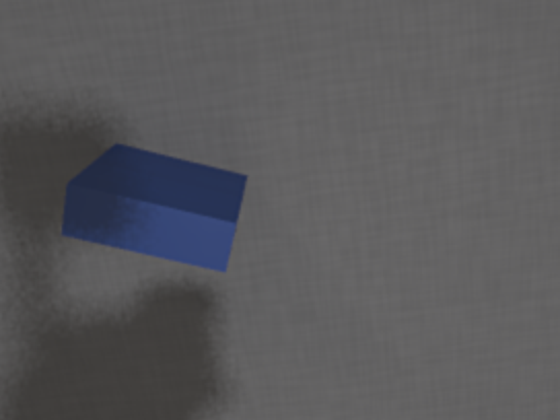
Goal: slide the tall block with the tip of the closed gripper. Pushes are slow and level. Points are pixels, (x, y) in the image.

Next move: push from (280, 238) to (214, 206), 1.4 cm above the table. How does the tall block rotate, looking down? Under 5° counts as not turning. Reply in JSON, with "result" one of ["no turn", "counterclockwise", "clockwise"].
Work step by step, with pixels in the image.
In the image, it goes mostly left.
The center of mass is at (165, 201). Projected to the push's height, it's at (174, 187).
The push's line passes through the center of mass.
Pushing left, through the center of mass, slides it with almost no turn.
Answer: {"result": "no turn"}
